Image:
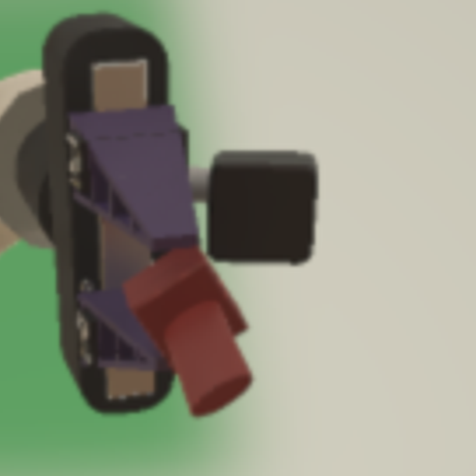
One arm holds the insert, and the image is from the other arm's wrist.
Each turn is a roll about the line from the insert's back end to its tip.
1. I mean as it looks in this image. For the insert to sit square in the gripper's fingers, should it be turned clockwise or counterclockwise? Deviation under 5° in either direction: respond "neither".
Clockwise
